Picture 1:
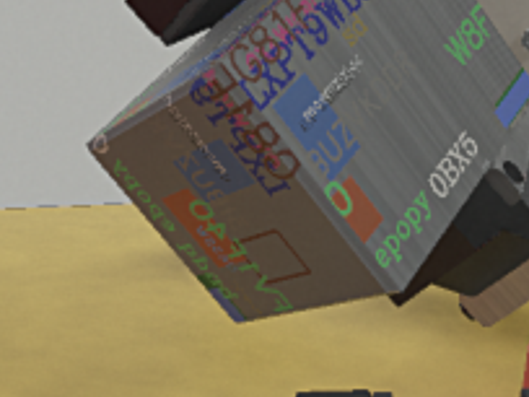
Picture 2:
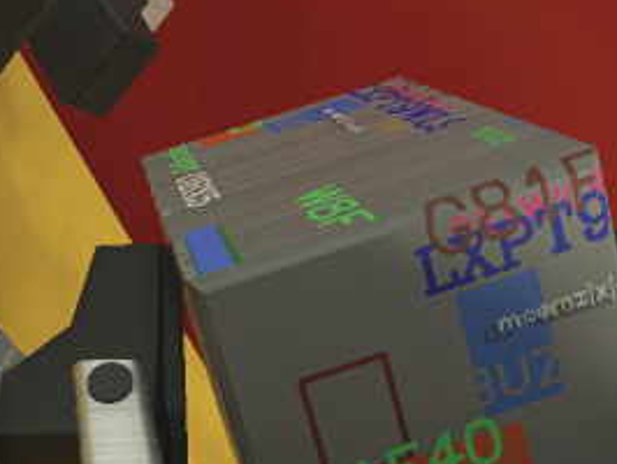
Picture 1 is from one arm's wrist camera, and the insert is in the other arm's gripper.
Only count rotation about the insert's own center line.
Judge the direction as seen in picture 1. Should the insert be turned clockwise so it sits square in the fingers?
no
